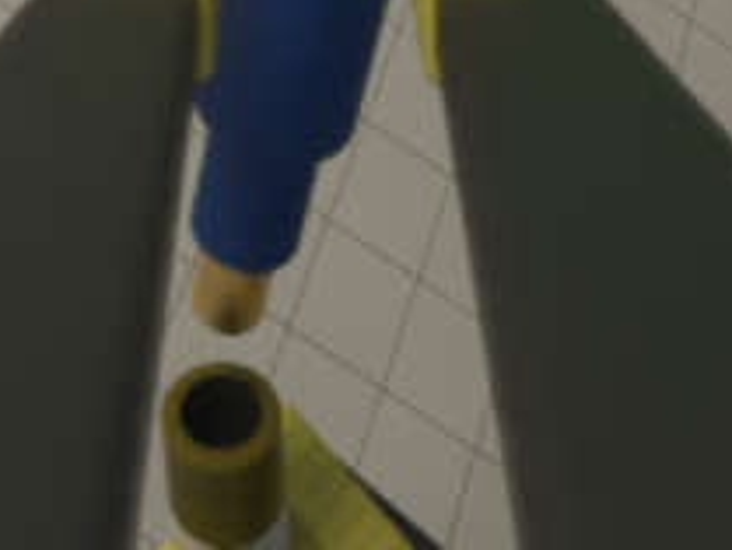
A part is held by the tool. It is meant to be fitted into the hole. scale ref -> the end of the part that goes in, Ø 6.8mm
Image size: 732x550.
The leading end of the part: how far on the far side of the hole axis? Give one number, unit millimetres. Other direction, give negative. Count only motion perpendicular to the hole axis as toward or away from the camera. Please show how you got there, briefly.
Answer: Tip at (227, 304), hole at (220, 411)
Gap along the axis ≈ 8.0 mm
Pushed straight in, it lands at (231, 366)
Its miss has a component of 44.3 px to the far side
Scale that way ≈ 9.73 px/mm
Offset = 44.3 / 9.73 = 4.6 mm
Answer: 4.6
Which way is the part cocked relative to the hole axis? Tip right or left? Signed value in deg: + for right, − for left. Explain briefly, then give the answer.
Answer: Tip at (227, 304)
30 mm back along its center line: (285, 54)
If it were straight, that would be at (209, 48)
The difference has a component of 74.8 px right
At about 11.98 px/mm, that's 74.8 / 11.98 = 6.2 mm
Its back end leans asin(6.2 / 30) = 12° that way, so its tip points left
Answer: -12
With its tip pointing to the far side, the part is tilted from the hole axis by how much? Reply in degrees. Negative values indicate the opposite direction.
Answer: 1
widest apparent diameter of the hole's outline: 85 px
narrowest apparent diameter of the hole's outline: 76 px
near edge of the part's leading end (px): (229, 337)
